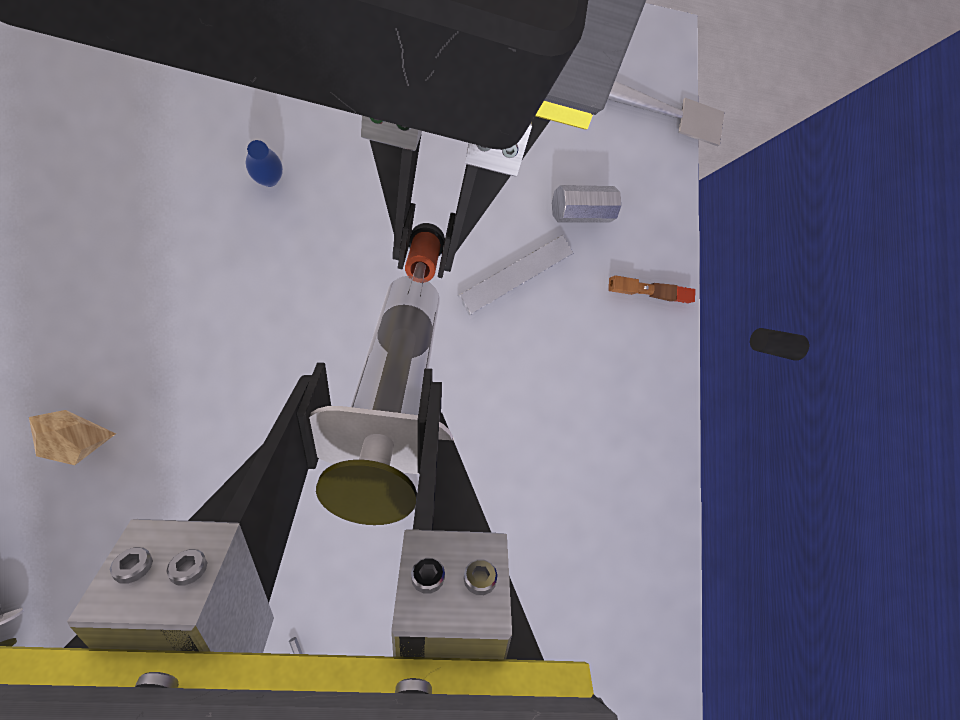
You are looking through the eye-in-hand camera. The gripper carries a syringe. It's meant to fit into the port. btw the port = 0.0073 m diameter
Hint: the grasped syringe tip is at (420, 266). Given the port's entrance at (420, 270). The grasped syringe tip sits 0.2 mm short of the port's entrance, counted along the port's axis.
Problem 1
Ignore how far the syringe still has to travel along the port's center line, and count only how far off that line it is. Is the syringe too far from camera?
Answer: No
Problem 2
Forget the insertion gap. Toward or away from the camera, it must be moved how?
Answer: Away from the camera
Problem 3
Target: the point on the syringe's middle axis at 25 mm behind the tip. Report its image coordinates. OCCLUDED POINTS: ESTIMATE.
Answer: (412, 303)
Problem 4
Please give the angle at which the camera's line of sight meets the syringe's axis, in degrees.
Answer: 30
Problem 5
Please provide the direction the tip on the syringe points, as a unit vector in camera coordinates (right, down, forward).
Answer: [0.02, -0.63, 0.77]
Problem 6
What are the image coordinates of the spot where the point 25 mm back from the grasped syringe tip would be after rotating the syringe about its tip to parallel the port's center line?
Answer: (411, 303)
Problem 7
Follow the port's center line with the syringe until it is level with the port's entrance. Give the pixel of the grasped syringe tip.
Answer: (420, 266)
